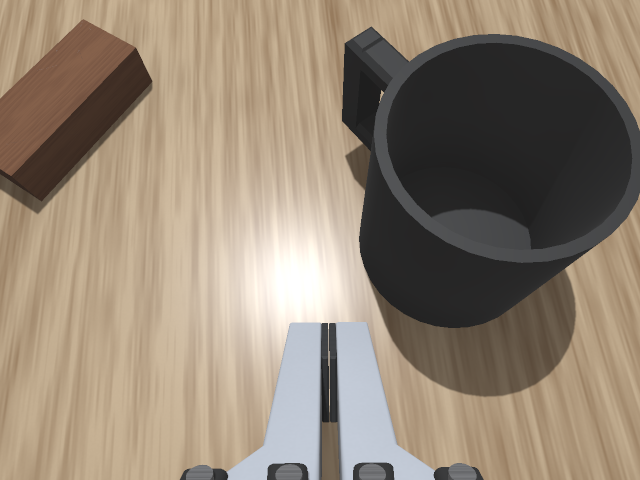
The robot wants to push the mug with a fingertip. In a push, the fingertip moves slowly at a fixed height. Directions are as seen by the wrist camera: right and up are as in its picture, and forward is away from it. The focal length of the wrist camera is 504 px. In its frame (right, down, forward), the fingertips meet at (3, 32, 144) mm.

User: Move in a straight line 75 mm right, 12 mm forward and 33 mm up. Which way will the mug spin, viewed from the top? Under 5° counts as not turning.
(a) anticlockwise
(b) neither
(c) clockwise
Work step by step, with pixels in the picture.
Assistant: The push goes from (328, 353) to (569, 239).
In the picture, it goes mostly right.
The center of mass is at (454, 195). Projected to the push's height, it's at (469, 166).
The push's line passes below the center of mass.
Pushing right, below the center of mass, turns it counterclockwise.
Answer: a

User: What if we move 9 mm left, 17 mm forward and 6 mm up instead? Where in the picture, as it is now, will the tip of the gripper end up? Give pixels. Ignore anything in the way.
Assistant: (299, 323)
